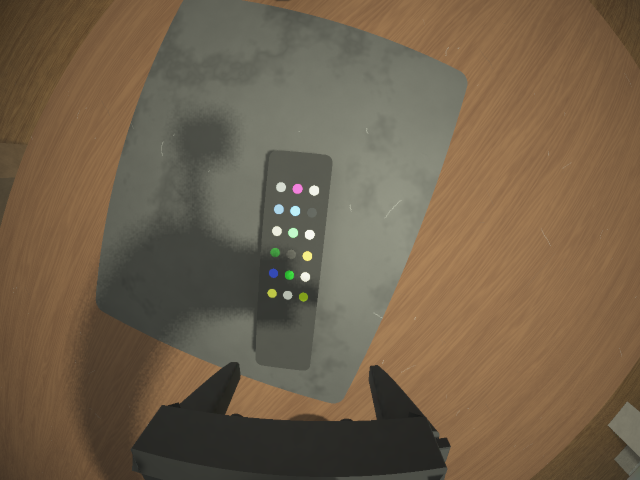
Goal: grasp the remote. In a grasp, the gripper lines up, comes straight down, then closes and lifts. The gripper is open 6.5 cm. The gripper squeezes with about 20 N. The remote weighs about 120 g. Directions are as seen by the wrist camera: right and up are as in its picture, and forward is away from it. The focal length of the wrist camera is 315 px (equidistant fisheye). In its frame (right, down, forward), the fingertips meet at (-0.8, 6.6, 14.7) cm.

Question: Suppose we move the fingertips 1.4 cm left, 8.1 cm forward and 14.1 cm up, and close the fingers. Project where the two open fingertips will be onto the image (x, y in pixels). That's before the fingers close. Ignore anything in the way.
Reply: (248, 141) and (334, 140)

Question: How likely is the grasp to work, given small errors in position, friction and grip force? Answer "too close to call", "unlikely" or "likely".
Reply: unlikely

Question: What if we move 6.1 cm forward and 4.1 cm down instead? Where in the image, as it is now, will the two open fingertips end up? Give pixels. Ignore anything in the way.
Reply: (263, 388) and (354, 390)

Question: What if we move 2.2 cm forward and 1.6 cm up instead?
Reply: (247, 328) and (364, 330)
